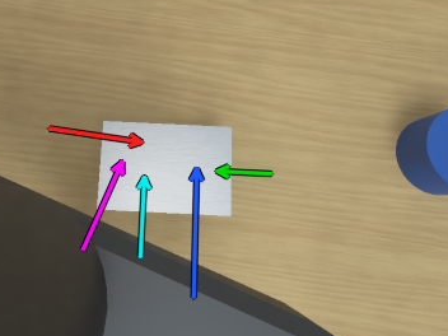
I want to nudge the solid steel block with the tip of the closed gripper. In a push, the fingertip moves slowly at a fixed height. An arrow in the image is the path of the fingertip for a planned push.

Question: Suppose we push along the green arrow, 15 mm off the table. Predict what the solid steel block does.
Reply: It slides along with almost no turn.
